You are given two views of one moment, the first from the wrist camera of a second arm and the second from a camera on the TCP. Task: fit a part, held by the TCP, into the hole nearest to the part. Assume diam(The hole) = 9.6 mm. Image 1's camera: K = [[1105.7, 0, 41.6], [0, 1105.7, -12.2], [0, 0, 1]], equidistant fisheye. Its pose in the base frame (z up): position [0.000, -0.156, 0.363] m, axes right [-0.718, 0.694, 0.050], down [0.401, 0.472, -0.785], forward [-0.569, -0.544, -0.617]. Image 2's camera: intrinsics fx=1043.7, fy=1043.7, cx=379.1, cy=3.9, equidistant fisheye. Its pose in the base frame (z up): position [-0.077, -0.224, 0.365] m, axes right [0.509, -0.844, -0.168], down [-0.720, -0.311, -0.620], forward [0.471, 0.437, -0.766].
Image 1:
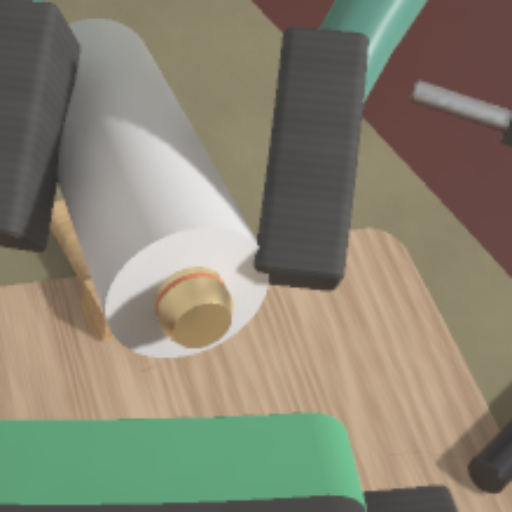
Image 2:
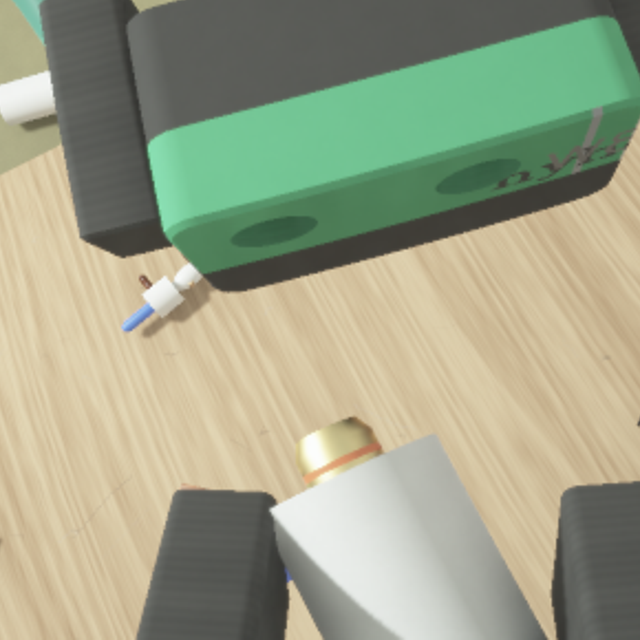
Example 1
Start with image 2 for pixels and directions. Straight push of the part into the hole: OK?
No. Swing the part's tail end 11.5° left, pivoting on its tip. Then slide it straight in.
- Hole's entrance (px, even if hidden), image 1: (226, 479)
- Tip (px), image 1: (202, 326)
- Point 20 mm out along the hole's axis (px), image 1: (205, 339)
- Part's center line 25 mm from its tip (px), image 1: (143, 196)
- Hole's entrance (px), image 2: (274, 232)
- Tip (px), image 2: (326, 430)
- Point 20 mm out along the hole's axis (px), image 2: (319, 412)
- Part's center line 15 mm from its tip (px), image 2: (392, 560)
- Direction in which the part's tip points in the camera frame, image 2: [-0.45, -0.78, 0.43]
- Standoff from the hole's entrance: 22 mm
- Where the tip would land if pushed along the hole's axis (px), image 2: (275, 231)
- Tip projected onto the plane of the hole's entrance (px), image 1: (224, 479)
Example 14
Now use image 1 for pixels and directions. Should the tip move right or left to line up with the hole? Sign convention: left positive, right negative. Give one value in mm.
0
